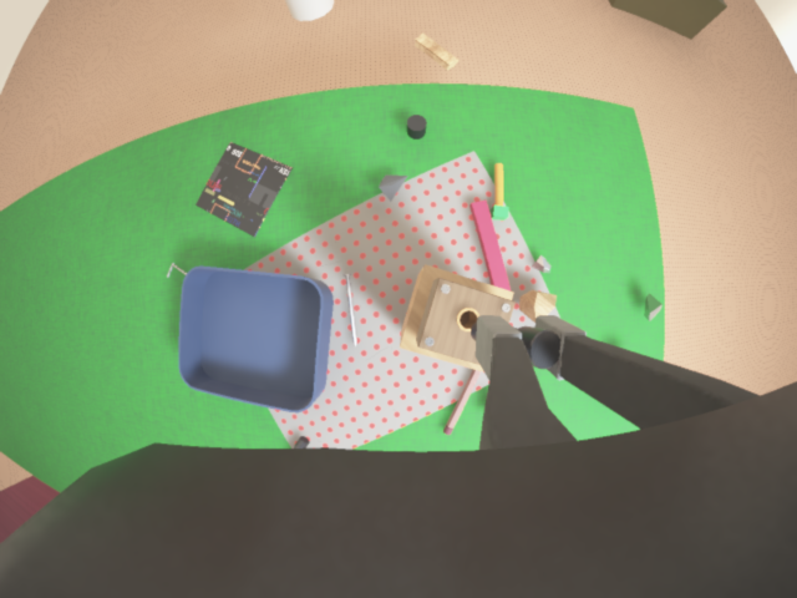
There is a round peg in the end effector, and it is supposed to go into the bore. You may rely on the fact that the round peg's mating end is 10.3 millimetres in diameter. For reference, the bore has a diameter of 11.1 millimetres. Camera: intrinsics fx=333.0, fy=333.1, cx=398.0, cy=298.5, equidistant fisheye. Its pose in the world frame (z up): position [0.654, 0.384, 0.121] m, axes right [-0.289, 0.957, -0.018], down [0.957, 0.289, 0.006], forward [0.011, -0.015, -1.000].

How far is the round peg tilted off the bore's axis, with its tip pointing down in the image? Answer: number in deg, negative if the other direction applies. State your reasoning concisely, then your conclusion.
Tip at (479, 331)
50 mm back along its center line: (532, 346)
If it were straight, that would be at (511, 346)
The difference has a component of 0.9 px down in the image
At about 2.87 px/mm, that's 0.9 / 2.87 = 0.3 mm
Its rear end leans asin(0.3 / 50) = 0° that way
Answer: 0
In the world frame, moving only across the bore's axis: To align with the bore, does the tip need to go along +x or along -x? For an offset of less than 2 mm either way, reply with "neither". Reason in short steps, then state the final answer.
Move right ≈ 1.5 mm, along [-0.29, 0.96, 0.00]
Move down in the image ≈ -3.2 mm, along [0.96, 0.29, 0.00]
x: 1.5 × -0.29 + -3.2 × 0.96 = -3.5 mm
Answer: -x
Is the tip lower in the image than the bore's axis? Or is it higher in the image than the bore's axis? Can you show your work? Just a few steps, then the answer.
Tip at (479, 331), bore at (468, 319)
Gap along the axis ≈ 35.2 mm
Pushed straight in, it lands at (466, 325)
Its miss has a component of 5.5 px down in the image
Scale that way ≈ 1.69 px/mm
Offset = 5.5 / 1.69 = 3.3 mm
Answer: Lower
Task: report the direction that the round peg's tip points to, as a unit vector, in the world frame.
[0.04, -0.16, -0.99]
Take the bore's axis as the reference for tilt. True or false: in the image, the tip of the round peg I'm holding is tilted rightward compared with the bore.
False
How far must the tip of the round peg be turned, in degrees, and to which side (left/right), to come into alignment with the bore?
9 degrees, right
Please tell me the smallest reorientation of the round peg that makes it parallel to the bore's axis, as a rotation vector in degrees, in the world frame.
[9, 2, 0]
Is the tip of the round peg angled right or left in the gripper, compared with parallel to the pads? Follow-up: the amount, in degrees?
Left, 10 deg
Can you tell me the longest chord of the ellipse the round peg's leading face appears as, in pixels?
16 px
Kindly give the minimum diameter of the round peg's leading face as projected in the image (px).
14 px
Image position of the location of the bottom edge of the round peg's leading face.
(479, 339)
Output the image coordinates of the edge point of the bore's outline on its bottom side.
(468, 329)
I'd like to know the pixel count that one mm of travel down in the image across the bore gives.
1.7
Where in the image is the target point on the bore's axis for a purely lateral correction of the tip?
(482, 324)
